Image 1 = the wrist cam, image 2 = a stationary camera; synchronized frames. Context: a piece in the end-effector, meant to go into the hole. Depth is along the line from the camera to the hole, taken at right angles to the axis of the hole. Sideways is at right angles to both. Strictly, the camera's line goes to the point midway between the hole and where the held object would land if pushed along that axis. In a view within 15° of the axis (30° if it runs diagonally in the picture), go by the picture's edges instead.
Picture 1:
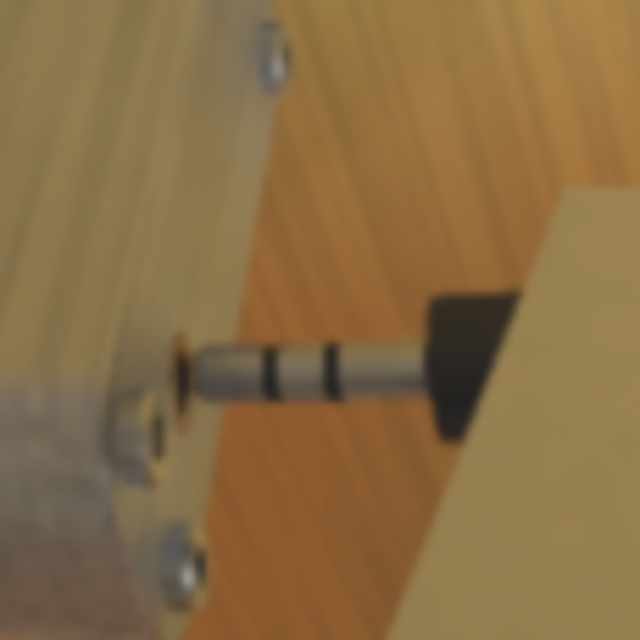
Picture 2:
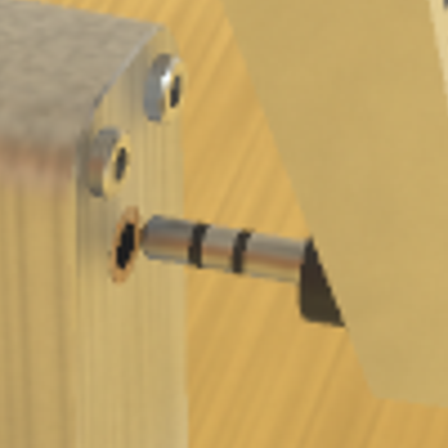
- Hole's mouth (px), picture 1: (181, 382)
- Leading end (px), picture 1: (196, 374)
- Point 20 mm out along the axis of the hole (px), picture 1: (526, 382)
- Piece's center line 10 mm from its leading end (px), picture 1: (367, 371)
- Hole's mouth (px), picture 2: (125, 245)
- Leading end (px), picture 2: (145, 235)
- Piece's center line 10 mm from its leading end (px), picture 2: (266, 256)
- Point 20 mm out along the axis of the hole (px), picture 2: (367, 293)
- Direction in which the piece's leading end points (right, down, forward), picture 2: [-0.96, -0.16, 0.23]
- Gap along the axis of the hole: 1.2 mm
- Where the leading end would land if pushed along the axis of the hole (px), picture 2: (131, 232)
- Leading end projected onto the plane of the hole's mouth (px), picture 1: (176, 374)

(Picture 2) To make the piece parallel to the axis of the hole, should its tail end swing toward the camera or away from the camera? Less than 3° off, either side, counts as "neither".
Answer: neither

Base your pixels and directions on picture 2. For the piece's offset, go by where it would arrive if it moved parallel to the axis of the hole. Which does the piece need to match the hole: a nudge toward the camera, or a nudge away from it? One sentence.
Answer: It needs a nudge toward the camera.

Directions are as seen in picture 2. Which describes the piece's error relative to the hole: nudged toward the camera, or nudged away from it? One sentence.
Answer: It's nudged away from the camera.

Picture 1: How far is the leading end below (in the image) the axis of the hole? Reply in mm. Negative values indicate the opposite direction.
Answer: -0.5
